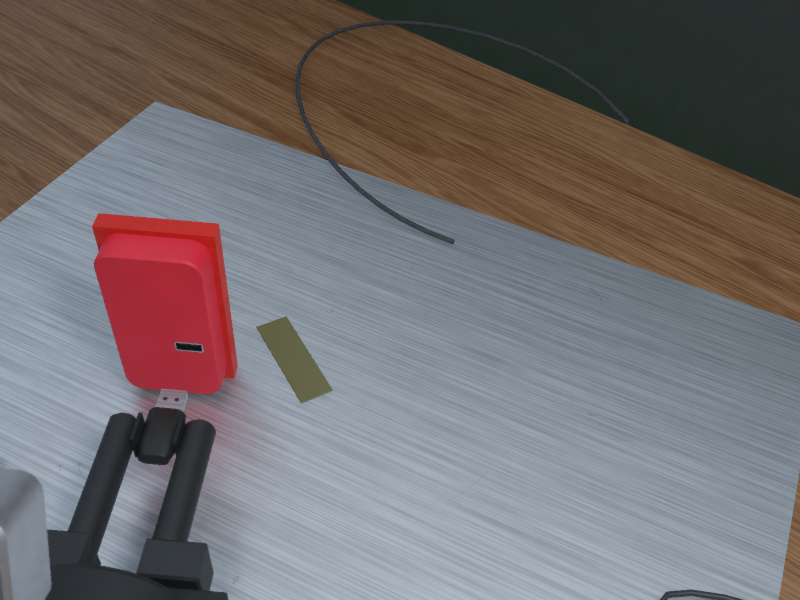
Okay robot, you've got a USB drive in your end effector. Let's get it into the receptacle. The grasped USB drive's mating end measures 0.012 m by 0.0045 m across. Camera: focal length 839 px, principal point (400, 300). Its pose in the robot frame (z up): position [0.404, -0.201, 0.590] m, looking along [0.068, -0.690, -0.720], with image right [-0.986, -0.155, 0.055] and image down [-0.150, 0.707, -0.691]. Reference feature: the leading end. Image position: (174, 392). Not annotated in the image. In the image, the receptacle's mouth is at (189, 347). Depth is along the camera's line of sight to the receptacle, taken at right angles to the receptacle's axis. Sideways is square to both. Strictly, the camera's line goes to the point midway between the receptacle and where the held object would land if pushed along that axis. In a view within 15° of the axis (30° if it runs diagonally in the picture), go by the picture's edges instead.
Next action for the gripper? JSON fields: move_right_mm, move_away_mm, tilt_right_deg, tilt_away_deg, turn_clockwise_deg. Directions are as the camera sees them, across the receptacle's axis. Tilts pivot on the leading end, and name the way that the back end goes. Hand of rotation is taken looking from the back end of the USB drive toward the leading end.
{"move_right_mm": -0.1, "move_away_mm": -0.1, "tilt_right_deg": 0, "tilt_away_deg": 0, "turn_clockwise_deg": 0}
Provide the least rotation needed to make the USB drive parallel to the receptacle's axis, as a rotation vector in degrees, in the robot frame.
[0, 0, 0]
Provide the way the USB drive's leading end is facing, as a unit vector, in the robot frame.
[0.08, -1.00, 0.00]
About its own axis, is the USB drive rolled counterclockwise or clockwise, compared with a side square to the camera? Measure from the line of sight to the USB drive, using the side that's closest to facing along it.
Counterclockwise
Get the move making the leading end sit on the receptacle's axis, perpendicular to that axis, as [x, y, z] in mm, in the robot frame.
[0.0, 0.0, 0.1]
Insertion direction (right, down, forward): [0.07, -0.72, 0.69]
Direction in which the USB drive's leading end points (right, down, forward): [0.07, -0.72, 0.69]
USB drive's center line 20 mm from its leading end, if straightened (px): (163, 428)
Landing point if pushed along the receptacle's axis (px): (189, 347)
